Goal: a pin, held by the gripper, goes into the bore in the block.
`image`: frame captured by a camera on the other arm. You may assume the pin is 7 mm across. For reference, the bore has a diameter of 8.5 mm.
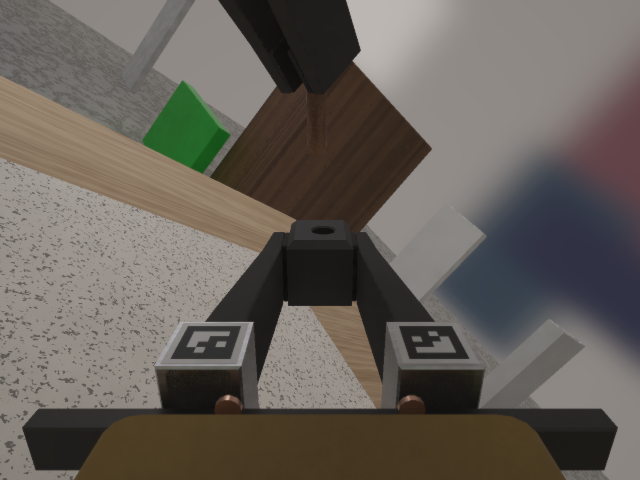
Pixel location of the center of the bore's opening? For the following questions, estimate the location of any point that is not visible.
(323, 229)
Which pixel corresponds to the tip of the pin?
(316, 153)
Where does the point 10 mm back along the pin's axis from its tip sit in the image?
(316, 124)
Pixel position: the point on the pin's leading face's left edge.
(306, 152)
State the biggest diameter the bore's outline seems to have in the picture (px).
22
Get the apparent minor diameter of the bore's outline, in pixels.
8
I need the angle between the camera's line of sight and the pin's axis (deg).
81
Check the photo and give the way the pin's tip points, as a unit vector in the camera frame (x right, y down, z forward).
[-0.01, 0.94, 0.35]
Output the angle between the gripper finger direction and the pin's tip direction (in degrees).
37
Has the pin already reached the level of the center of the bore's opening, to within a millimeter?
no
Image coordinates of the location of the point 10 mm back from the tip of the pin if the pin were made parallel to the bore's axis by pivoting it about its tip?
(316, 124)
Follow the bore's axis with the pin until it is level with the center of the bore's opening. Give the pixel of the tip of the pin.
(316, 226)
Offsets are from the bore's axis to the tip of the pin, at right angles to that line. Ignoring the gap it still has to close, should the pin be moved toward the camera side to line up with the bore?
Yes
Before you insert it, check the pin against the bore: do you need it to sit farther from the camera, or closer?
Closer
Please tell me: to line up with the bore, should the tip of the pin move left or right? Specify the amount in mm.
2.6 mm right
